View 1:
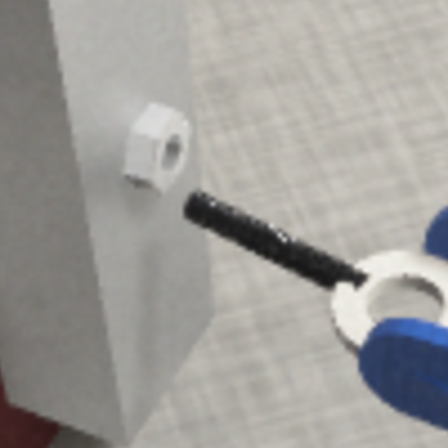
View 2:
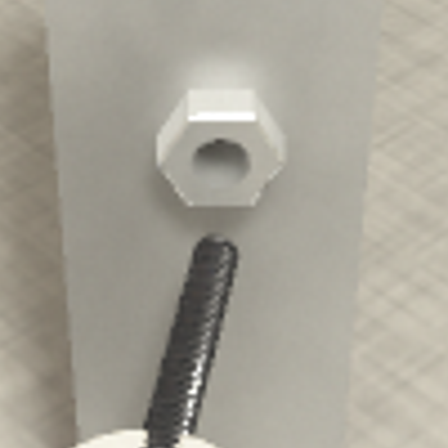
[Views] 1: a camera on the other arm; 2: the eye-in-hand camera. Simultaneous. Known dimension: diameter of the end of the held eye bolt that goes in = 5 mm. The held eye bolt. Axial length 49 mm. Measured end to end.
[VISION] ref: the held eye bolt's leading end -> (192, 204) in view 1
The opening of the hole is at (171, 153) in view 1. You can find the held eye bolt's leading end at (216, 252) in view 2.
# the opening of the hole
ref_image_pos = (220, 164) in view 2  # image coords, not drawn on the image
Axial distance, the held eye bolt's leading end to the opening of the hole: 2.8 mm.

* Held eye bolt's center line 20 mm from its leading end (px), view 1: (298, 257)
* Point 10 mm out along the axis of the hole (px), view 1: (232, 171)
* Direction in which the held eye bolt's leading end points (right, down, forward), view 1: [-0.78, -0.44, 0.44]
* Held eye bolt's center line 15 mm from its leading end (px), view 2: (190, 348)
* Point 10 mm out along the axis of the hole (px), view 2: (222, 226)
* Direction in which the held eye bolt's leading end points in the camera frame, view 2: [0.19, -0.74, 0.64]
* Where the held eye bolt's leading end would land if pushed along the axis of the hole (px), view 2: (216, 235)
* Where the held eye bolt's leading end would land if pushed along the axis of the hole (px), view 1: (175, 199)
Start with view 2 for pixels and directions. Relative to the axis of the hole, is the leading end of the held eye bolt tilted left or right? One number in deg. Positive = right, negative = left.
11
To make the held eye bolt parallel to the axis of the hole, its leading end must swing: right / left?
Left
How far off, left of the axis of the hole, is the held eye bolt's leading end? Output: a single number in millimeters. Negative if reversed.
0.6
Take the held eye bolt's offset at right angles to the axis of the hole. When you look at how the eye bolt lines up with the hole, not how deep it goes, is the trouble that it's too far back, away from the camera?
Yes
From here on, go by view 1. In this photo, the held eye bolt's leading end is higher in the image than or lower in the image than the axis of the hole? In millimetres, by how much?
6.4 mm lower
